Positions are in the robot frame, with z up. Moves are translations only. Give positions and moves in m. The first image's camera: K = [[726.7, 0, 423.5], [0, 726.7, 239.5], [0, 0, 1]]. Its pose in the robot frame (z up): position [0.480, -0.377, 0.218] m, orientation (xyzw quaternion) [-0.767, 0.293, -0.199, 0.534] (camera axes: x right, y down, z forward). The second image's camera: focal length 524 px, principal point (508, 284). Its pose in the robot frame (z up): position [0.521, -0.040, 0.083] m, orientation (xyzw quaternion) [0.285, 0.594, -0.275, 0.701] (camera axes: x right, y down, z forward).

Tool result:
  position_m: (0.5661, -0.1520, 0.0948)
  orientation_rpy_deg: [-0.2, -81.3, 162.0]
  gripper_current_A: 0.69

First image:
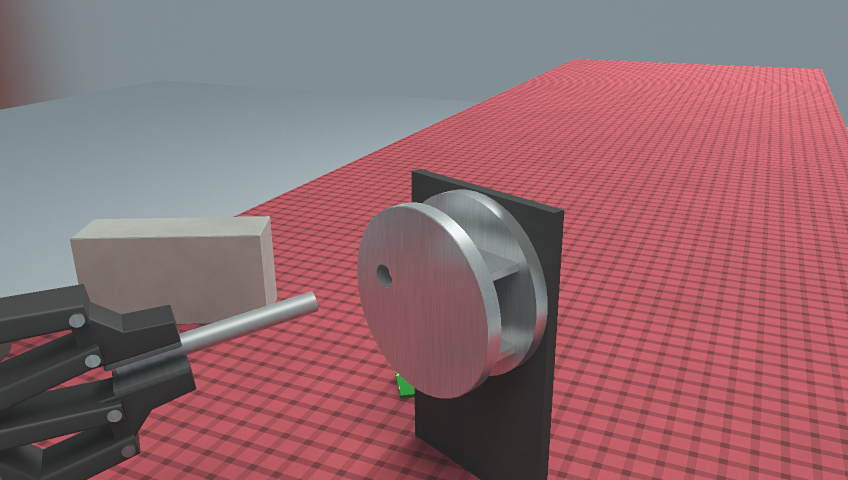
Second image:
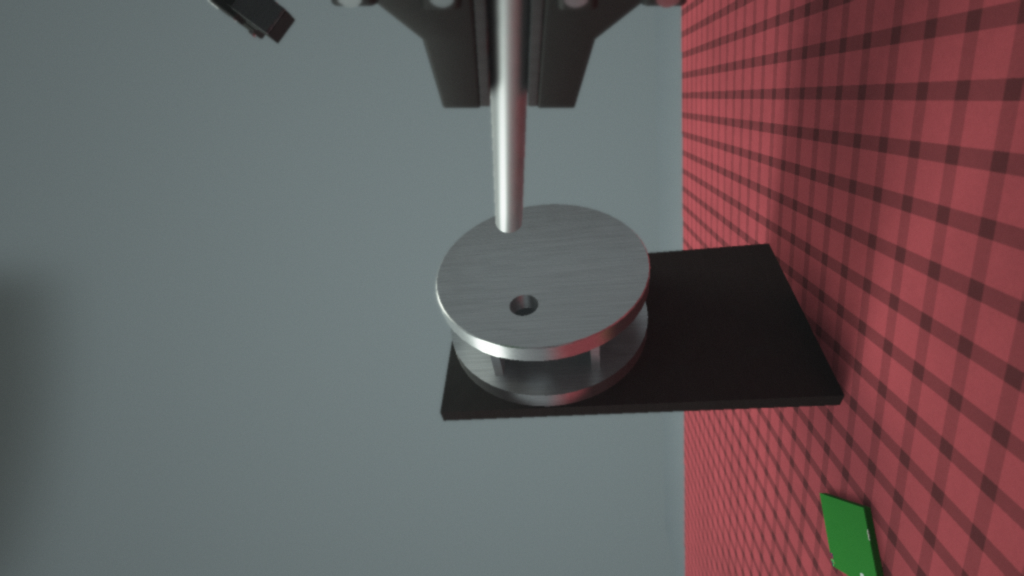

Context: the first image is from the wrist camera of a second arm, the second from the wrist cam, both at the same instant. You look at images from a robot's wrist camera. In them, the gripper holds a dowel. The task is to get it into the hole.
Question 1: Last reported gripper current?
0.69 A
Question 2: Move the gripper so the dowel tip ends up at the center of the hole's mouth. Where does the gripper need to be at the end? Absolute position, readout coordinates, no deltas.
(0.6002, -0.1506, 0.0946)
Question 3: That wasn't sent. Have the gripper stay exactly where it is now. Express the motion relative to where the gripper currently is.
(0.0000, 0.0000, 0.0000)
